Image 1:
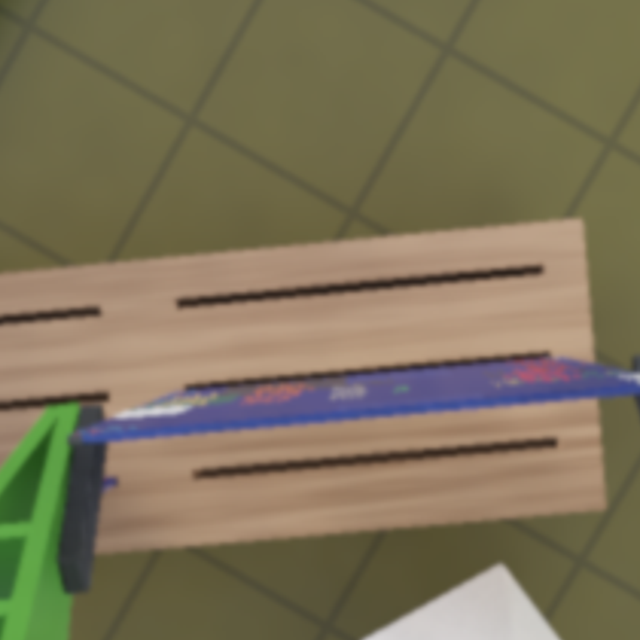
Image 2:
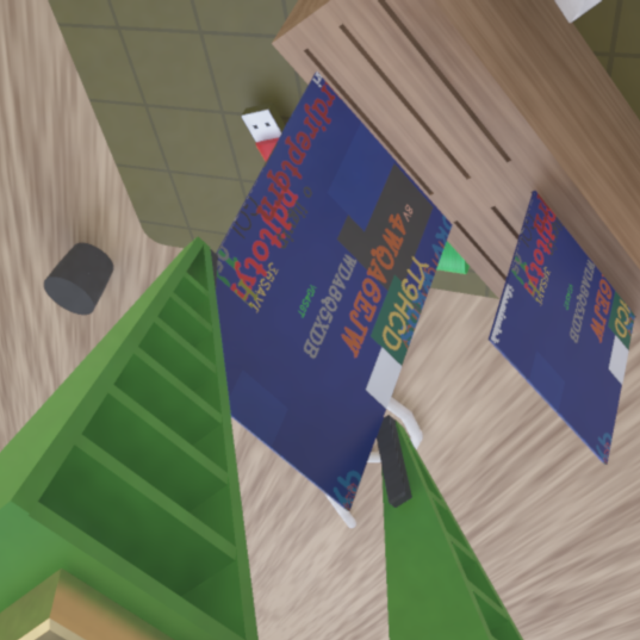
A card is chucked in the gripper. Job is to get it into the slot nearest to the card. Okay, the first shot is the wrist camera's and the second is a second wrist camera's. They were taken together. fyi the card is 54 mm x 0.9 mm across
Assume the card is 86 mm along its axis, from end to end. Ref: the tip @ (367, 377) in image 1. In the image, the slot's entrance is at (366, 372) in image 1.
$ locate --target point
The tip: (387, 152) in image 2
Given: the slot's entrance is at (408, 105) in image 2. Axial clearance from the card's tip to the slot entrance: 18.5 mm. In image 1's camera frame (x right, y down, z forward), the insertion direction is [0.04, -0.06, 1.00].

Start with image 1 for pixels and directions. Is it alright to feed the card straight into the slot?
Yes. It's lined up and straight, so slide it straight in.
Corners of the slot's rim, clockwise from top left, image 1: (188, 383), (545, 351), (546, 361), (189, 394)
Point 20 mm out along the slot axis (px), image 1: (367, 378)
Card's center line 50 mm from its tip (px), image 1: (367, 394)
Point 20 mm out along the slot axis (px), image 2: (385, 156)
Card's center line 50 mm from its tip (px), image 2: (321, 303)
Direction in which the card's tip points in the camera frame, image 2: [0.37, -0.78, 0.51]
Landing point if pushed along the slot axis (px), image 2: (408, 105)
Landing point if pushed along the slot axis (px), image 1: (366, 372)
